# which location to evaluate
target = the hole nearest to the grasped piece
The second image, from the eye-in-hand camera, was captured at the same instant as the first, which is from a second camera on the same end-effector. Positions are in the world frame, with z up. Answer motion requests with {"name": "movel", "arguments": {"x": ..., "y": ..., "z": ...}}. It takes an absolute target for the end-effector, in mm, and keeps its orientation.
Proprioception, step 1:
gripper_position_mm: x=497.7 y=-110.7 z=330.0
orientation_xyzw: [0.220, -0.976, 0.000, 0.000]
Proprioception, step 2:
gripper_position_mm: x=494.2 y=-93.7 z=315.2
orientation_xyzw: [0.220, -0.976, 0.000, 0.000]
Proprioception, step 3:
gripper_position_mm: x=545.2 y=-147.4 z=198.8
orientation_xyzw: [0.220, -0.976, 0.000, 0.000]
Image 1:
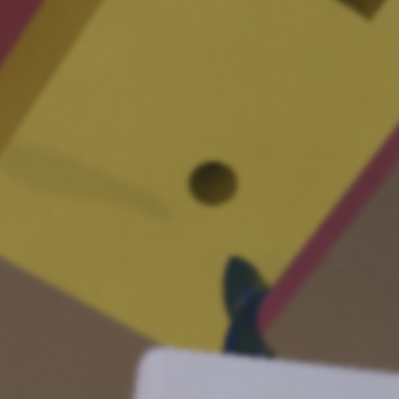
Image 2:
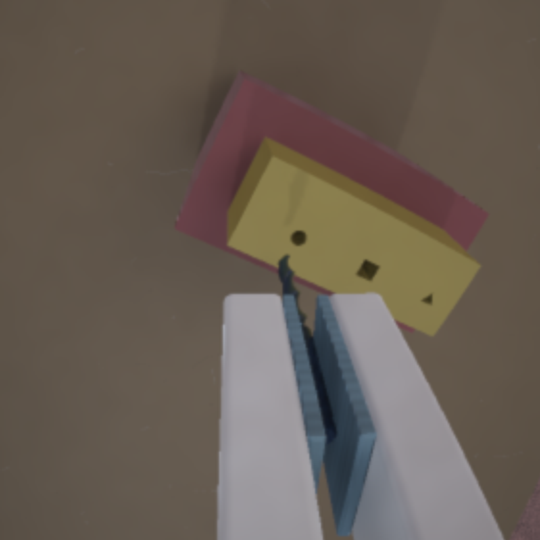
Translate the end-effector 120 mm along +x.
{"name": "movel", "arguments": {"x": 665.2, "y": -147.4, "z": 198.8}}

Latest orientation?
[0.220, -0.976, 0.000, 0.000]

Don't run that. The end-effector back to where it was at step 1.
{"name": "movel", "arguments": {"x": 497.7, "y": -110.7, "z": 330.0}}

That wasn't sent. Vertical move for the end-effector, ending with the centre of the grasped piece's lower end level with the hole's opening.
{"name": "movel", "arguments": {"x": 545.2, "y": -147.4, "z": 191.5}}
